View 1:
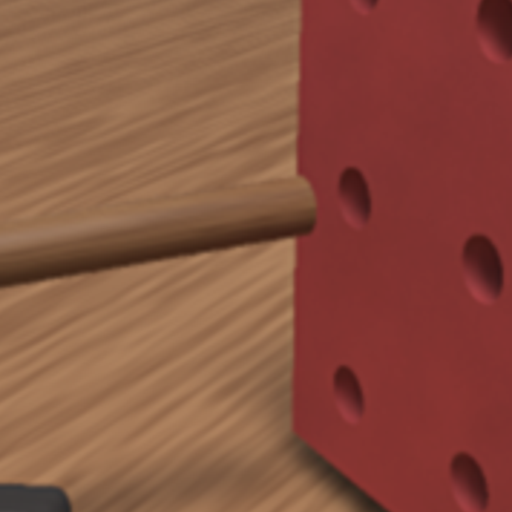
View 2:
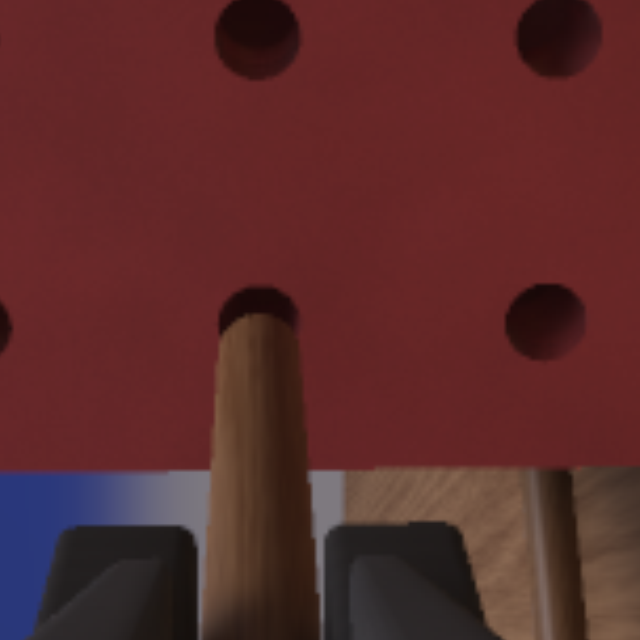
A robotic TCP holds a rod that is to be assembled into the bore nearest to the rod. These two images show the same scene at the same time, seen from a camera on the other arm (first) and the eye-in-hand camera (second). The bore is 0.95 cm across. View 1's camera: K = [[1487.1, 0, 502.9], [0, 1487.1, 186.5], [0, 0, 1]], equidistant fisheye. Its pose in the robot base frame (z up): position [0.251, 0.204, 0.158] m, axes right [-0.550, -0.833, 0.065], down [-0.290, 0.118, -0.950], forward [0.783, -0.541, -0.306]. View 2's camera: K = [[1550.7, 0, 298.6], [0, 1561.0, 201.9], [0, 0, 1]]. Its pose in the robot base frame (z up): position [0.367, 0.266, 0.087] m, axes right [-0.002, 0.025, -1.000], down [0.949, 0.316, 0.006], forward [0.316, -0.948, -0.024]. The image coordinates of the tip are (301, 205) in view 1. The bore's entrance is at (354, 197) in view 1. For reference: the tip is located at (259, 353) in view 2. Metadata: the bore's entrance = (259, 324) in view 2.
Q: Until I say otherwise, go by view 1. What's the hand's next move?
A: It's lined up and straight, so push it straight in.
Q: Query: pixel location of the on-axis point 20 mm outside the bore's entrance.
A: (235, 216)
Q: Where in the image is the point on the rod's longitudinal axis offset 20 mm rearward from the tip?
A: (178, 226)
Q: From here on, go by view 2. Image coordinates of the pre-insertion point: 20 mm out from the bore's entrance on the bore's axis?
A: (259, 391)
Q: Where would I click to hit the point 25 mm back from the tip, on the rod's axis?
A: (260, 449)
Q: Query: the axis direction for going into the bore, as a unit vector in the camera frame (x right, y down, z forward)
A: [-0.03, -0.26, 0.96]
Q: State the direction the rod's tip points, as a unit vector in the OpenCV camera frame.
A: [-0.03, -0.26, 0.96]
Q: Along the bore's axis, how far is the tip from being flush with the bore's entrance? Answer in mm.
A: 9.0 mm
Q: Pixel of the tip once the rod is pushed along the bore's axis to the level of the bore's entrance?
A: (259, 324)
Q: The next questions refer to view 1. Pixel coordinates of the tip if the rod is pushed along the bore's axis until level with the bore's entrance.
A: (354, 197)
